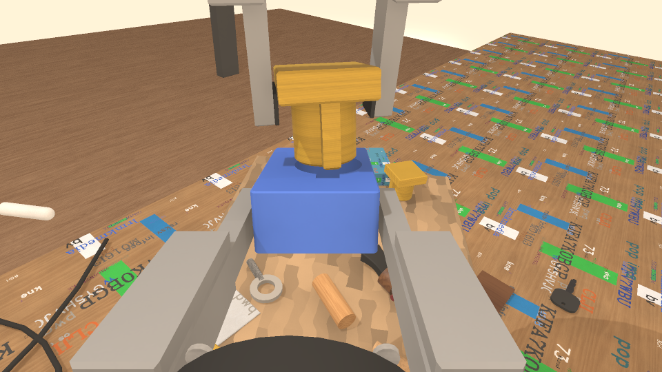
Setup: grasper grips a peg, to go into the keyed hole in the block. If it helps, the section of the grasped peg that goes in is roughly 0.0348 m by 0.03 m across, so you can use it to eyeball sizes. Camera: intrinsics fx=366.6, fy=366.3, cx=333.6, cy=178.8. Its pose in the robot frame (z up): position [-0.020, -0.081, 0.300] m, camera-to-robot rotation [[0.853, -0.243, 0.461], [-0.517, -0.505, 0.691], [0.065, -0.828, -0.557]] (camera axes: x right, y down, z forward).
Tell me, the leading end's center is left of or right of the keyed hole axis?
left

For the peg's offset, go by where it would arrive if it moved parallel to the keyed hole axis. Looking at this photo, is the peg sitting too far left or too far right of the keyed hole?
It's sitting too far left.

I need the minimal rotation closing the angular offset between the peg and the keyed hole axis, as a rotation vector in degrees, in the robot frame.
[-1, 2, -1]

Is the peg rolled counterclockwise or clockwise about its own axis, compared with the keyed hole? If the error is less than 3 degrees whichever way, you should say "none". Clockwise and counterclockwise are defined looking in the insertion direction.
counterclockwise

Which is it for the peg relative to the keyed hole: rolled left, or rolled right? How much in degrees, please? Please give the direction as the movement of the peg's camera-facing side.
10 degrees right

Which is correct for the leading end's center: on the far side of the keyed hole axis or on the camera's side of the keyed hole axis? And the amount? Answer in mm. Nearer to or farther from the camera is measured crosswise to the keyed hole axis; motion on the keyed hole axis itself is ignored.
2 mm to the far side

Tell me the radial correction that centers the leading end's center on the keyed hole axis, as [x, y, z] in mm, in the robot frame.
[0.1, -2.4, 0.6]

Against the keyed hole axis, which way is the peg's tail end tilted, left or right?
left

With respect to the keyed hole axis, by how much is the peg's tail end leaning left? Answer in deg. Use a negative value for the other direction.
2

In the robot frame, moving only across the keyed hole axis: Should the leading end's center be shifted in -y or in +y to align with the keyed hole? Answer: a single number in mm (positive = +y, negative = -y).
-2

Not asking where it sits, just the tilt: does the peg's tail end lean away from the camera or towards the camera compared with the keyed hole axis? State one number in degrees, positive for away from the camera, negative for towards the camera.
-2

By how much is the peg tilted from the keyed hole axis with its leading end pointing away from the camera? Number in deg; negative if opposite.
2
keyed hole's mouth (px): (328, 163)
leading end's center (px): (325, 157)
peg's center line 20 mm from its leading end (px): (323, 116)
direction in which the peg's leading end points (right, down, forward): [0.03, 0.93, 0.36]
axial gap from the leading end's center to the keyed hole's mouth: 3 mm
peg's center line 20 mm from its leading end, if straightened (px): (325, 116)
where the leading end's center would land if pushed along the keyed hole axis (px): (325, 162)
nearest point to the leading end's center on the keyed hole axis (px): (328, 158)
